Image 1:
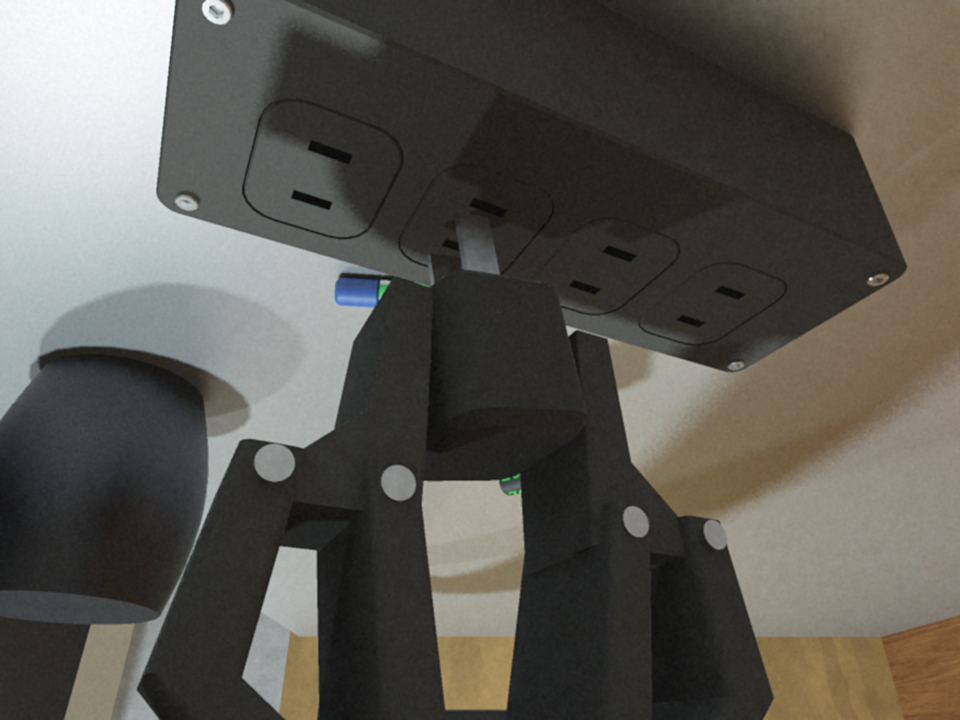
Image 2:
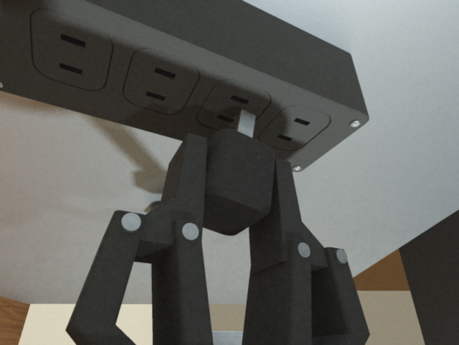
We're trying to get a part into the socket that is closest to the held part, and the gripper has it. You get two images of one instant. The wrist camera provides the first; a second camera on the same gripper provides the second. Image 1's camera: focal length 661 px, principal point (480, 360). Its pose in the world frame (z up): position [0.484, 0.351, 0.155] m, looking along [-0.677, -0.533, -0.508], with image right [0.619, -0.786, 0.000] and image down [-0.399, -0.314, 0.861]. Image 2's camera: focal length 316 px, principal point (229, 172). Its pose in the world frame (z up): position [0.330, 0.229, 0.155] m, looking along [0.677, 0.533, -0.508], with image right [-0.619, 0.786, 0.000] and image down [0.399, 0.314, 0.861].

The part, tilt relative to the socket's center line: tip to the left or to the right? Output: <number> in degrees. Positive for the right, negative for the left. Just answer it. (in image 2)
9
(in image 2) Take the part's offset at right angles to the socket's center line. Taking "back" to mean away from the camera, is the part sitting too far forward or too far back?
too far back
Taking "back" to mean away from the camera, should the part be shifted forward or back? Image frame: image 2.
forward
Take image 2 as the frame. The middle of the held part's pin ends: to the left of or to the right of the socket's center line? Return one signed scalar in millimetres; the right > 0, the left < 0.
3.1
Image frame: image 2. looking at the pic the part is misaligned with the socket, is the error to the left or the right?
to the right
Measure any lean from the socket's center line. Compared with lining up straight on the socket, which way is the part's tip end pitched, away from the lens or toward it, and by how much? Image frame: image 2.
Away from the lens, 5°
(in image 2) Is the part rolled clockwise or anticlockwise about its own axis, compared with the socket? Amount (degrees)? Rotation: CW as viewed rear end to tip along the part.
0°
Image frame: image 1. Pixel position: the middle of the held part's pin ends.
(456, 236)
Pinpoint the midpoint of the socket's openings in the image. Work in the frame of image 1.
(473, 228)
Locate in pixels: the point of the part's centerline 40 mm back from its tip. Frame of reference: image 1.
(490, 434)
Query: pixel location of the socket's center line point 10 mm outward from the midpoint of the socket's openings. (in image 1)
(473, 268)
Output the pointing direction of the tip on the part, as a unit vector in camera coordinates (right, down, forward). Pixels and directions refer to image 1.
[-0.15, -0.89, 0.44]
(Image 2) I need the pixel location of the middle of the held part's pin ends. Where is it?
(240, 122)
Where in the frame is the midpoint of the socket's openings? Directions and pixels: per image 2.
(232, 109)
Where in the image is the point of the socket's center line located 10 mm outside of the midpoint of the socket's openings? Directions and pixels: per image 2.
(232, 129)
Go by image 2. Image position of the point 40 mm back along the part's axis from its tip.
(224, 207)
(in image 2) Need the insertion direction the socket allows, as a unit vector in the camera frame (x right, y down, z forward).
[0.00, -0.86, 0.51]
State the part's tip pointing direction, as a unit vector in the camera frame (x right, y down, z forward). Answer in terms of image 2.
[0.15, -0.81, 0.56]
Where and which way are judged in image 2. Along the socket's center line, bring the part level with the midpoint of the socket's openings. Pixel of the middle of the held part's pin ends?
(240, 114)
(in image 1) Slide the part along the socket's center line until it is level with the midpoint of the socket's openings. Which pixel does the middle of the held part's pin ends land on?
(456, 219)
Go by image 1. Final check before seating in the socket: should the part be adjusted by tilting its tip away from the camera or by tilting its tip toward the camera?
It should be adjusted by tilting its tip 4° away from the camera.
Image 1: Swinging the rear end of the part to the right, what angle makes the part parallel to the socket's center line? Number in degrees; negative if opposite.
-9
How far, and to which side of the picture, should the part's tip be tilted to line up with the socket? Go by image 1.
9° to the right
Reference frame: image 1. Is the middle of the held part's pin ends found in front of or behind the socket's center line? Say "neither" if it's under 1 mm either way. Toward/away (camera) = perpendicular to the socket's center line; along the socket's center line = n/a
in front
